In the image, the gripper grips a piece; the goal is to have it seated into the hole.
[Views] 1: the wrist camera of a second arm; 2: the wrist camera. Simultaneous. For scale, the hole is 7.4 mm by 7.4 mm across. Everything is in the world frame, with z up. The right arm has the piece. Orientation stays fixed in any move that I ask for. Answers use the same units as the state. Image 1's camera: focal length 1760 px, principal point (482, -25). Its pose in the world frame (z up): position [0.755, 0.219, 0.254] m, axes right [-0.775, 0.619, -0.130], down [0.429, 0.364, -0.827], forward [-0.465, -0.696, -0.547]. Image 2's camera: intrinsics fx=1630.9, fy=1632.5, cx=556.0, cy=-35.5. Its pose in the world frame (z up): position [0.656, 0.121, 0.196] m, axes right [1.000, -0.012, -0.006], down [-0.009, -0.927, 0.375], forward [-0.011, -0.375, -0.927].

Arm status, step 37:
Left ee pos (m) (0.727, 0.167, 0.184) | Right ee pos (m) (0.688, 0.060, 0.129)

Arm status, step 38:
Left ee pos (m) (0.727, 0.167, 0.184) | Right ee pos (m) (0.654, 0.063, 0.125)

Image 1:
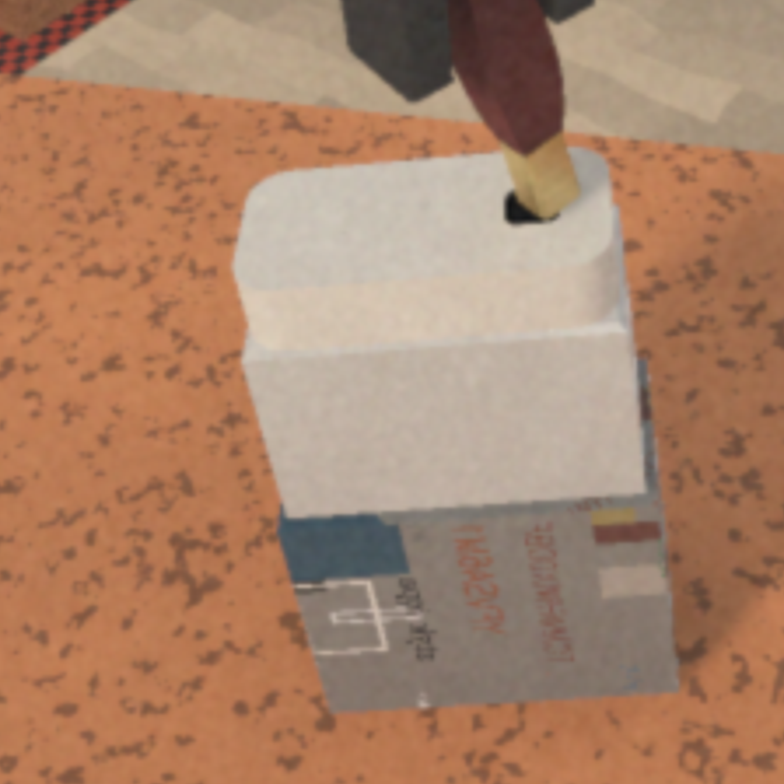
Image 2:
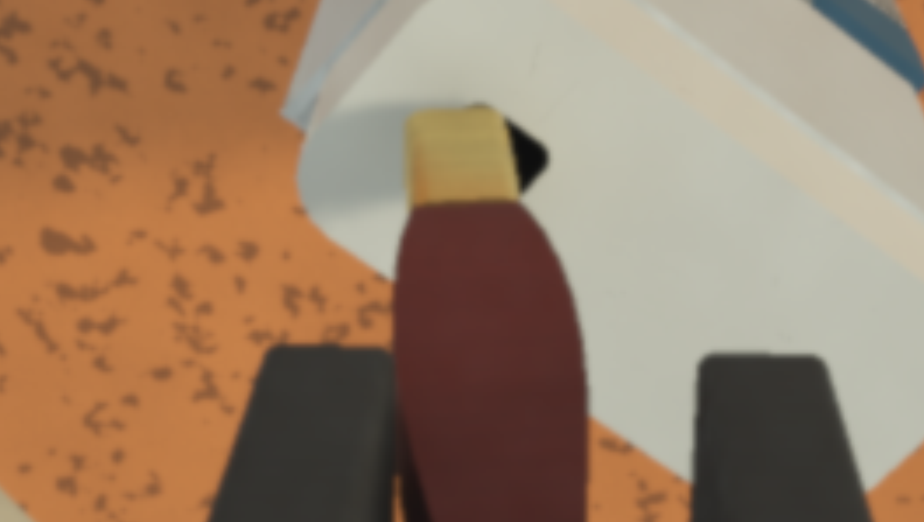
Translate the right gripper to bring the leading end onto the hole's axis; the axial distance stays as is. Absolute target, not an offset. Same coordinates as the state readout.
(0.656, 0.061, 0.125)
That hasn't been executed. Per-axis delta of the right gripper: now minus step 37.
(-0.034, 0.003, -0.004)
